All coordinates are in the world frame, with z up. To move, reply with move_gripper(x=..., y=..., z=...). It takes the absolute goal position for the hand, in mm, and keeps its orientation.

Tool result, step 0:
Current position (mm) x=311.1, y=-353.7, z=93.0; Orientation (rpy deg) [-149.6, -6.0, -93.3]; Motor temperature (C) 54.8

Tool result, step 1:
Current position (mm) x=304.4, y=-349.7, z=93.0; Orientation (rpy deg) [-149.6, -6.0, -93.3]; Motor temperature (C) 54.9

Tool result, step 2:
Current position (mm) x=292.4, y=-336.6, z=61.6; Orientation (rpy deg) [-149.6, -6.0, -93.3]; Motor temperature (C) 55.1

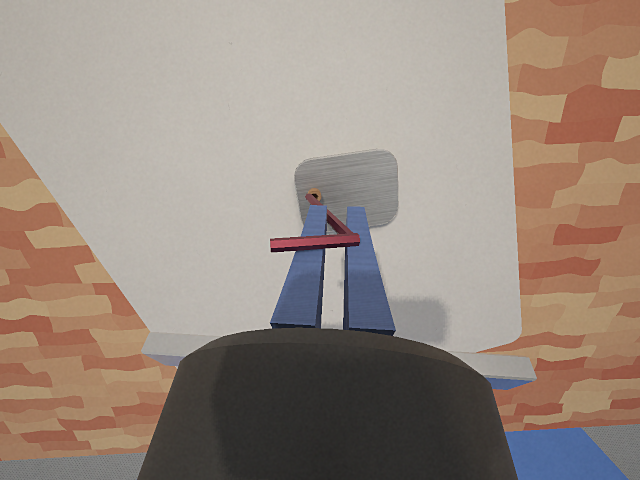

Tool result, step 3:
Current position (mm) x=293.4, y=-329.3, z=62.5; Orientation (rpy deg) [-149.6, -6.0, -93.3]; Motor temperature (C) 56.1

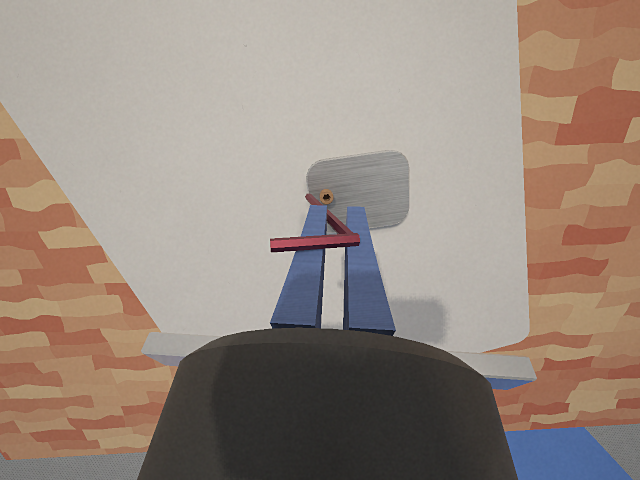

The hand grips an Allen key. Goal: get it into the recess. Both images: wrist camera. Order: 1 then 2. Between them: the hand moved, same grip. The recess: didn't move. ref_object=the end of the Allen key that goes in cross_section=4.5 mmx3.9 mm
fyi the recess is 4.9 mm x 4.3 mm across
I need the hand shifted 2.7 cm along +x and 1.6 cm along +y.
move_gripper(x=320.4, y=-313.3, z=62.5)
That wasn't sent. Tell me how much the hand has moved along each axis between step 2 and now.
x=1.0, y=7.3, z=0.9
